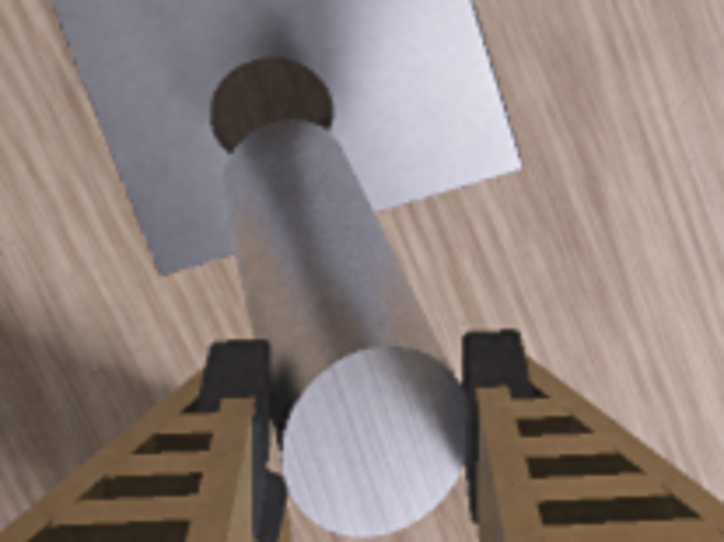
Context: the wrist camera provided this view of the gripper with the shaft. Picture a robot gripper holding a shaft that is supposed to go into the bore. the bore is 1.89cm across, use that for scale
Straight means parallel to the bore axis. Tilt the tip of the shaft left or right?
Right

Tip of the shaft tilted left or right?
Left

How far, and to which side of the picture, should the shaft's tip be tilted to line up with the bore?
9° to the right

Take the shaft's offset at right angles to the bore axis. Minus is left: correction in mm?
-3.3 mm

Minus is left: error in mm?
3.3 mm

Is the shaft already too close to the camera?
No

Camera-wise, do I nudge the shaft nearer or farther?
nearer

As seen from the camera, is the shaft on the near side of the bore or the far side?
far

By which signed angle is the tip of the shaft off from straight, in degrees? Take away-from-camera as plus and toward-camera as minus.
+13°
